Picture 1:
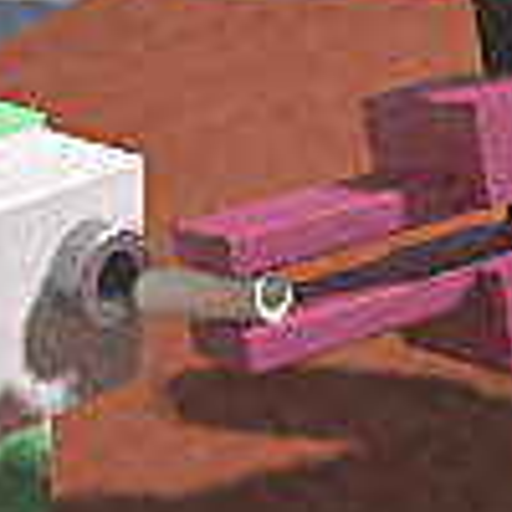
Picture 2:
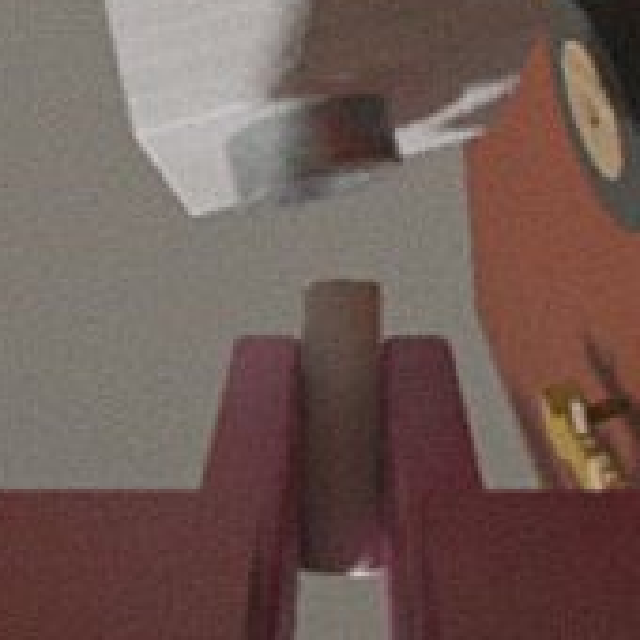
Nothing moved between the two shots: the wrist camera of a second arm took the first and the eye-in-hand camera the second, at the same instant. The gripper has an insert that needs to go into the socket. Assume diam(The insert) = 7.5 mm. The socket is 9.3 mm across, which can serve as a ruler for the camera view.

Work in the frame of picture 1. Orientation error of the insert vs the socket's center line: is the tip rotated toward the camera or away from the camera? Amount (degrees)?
Away, 9 deg
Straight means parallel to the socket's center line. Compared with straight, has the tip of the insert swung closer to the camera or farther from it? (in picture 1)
farther
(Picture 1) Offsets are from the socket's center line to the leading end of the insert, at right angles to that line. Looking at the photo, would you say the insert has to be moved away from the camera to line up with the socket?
Yes
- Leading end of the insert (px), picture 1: (152, 293)
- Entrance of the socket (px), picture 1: (117, 278)
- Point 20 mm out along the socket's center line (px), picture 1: (215, 314)
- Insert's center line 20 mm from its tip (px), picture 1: (252, 294)
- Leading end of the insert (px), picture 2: (341, 283)
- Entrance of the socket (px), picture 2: (323, 189)
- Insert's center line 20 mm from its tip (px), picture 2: (341, 518)
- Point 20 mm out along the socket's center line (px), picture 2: (381, 403)
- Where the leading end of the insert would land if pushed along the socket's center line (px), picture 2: (317, 193)
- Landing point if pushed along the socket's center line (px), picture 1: (110, 278)
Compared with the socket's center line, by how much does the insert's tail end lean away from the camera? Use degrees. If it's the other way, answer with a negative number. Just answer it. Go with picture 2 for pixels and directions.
0
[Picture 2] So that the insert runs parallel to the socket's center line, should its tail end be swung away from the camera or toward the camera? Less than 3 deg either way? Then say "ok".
ok
